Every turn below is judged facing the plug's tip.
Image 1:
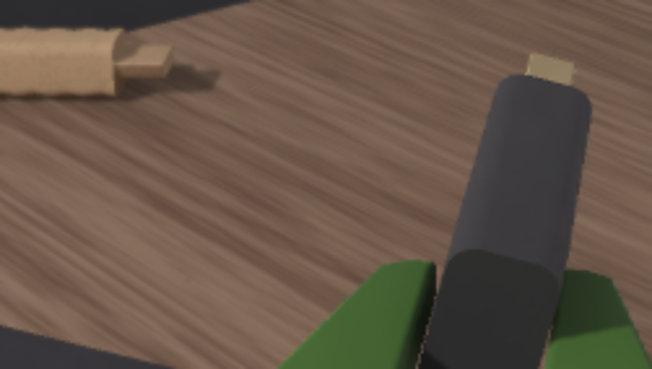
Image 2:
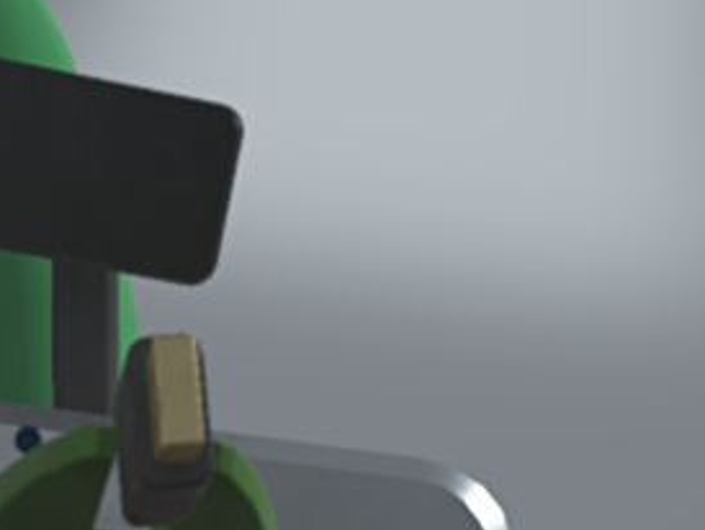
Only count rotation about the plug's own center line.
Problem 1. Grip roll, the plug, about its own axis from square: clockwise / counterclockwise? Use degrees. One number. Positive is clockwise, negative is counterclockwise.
-12
